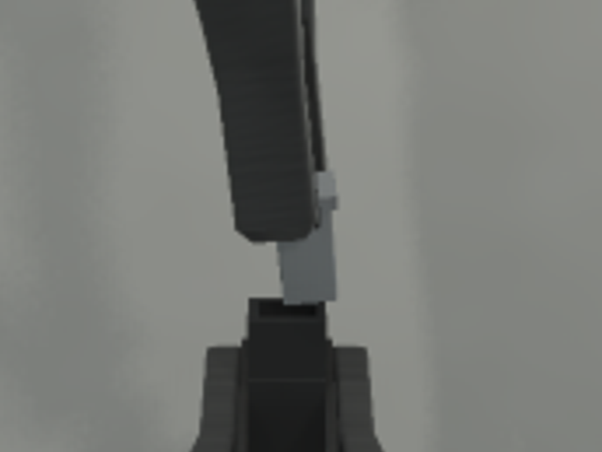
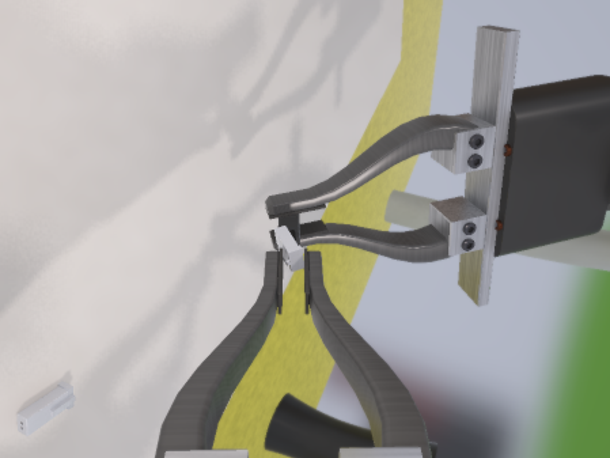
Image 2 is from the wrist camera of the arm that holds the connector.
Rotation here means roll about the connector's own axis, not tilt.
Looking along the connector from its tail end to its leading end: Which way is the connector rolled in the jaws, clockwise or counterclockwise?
counterclockwise
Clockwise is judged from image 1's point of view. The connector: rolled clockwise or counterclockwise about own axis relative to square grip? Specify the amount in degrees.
counterclockwise, 8°
